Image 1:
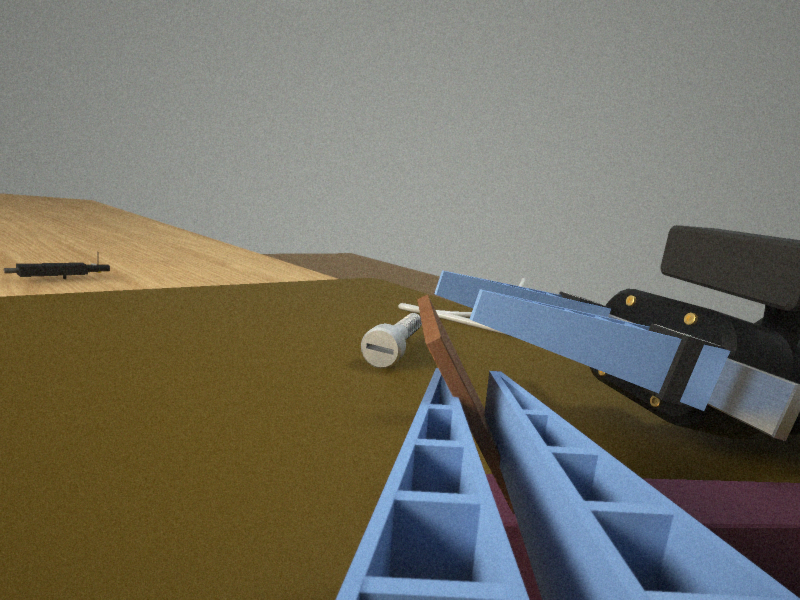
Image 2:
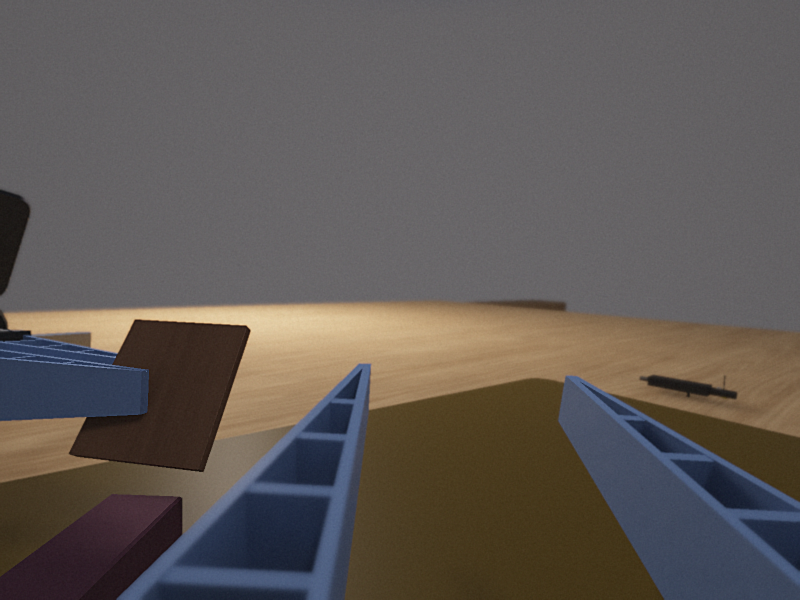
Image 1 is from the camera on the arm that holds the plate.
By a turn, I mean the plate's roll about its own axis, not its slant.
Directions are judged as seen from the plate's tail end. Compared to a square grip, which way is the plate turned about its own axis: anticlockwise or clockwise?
anticlockwise
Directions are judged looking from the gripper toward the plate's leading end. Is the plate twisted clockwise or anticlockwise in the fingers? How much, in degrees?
anticlockwise, 30 degrees
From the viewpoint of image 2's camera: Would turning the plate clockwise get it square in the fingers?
no
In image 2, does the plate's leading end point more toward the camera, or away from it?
toward
